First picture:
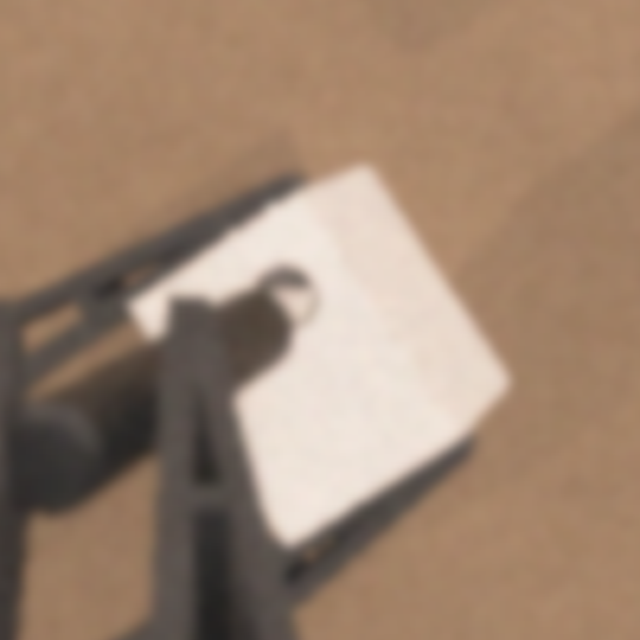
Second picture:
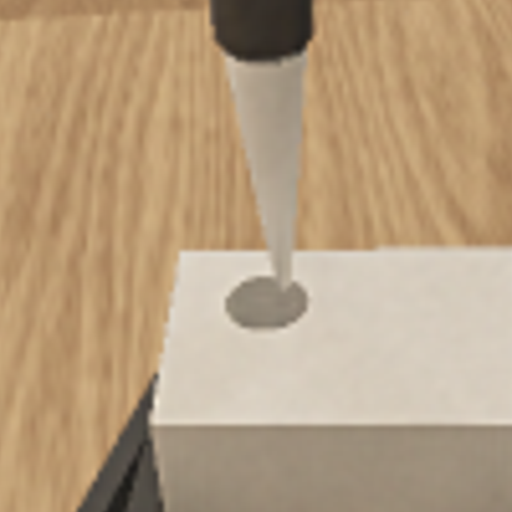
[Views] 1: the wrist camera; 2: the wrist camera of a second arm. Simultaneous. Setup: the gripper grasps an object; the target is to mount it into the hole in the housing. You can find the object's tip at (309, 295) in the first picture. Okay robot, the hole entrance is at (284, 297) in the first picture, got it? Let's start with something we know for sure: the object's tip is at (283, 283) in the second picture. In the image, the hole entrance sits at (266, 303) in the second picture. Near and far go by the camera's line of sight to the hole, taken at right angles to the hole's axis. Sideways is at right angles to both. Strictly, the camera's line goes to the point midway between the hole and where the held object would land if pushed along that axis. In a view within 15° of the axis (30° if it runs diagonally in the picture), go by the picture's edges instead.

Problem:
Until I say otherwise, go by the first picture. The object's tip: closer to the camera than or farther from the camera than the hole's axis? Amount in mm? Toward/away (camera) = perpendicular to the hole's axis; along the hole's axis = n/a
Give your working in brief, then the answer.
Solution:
The first picture: tip at (309, 295), hole at (284, 297)
The second picture: tip at (283, 283), hole at (266, 303)
Let g be the gap along the axis, d the offset away from the first picture's camera, and s the offset downward in the first picture
s ≈ 1.1 mm
In the first picture it looks -2.4 mm out along the axis: 0.27 g + 0.96 d - 0.01 s = -2.4
In the second picture it looks 1.6 mm out along the axis: 0.75 g - 0.64 d - 0.14 s = 1.6
Solving: g = 0.2 mm, d = -2.5 mm
Answer: closer, 2.5 mm
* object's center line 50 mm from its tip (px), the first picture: (190, 370)
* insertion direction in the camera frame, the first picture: [0.25, -0.13, 0.96]
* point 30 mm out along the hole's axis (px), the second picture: (237, 13)
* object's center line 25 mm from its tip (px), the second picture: (264, 44)
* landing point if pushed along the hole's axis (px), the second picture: (283, 284)
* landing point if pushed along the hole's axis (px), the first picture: (309, 295)
